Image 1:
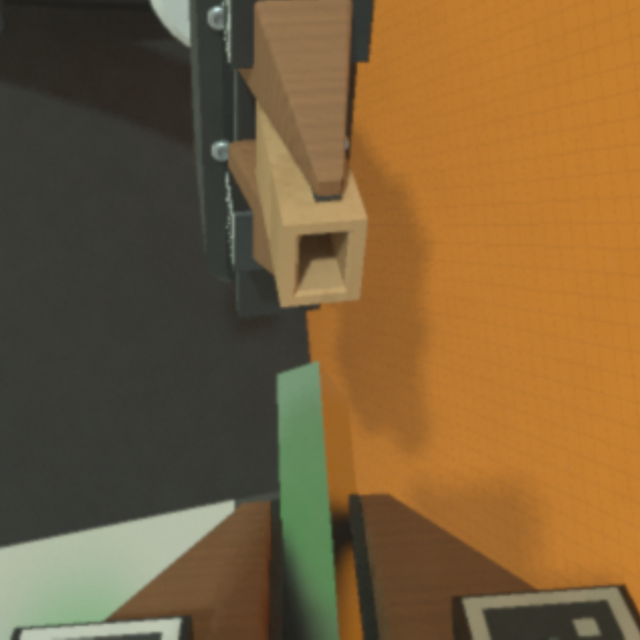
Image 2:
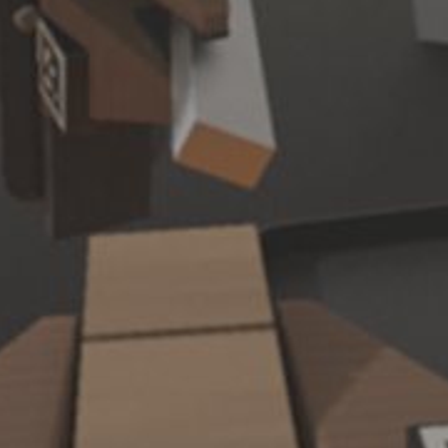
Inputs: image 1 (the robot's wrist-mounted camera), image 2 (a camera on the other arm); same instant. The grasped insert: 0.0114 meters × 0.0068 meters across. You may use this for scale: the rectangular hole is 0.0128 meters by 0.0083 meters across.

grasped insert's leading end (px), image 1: (313, 389)
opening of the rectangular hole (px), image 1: (323, 264)
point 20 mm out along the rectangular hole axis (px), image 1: (347, 356)
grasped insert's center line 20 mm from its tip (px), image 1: (321, 510)
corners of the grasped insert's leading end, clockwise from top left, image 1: (277, 374), (318, 361), (347, 402), (308, 415)
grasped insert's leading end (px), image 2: (224, 154)
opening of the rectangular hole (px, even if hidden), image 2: (175, 284)
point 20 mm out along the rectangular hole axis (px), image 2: (170, 188)
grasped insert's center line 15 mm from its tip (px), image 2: (218, 90)
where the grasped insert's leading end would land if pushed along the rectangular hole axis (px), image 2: (238, 243)
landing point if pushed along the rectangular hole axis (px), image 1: (294, 298)
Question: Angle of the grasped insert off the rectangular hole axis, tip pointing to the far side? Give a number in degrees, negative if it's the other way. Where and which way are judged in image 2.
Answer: 6
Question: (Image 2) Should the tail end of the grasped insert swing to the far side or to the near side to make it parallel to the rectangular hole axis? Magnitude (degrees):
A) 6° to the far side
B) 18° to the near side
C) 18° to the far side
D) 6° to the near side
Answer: A
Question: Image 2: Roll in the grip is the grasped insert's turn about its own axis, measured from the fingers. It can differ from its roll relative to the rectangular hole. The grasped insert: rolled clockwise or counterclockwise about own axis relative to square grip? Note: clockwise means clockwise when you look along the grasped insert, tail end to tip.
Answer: counterclockwise
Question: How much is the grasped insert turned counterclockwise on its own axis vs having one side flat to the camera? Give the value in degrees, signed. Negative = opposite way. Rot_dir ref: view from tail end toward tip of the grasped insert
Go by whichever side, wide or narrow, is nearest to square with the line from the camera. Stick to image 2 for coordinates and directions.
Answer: 30
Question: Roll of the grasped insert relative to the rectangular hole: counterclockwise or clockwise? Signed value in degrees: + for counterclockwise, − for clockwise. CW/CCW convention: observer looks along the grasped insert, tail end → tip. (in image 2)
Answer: 27
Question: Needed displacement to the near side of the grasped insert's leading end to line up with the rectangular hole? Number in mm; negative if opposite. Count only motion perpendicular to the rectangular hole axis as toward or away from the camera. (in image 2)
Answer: -4.4
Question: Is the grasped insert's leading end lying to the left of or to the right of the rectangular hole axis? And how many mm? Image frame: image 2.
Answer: 7.5 mm right
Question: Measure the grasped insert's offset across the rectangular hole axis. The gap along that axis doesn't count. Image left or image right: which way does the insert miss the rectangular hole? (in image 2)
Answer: Image right
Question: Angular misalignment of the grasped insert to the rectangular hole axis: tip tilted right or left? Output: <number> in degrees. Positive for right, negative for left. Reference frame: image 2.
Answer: -2
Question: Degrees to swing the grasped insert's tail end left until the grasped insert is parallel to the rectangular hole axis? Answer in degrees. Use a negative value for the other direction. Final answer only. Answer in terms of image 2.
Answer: 2
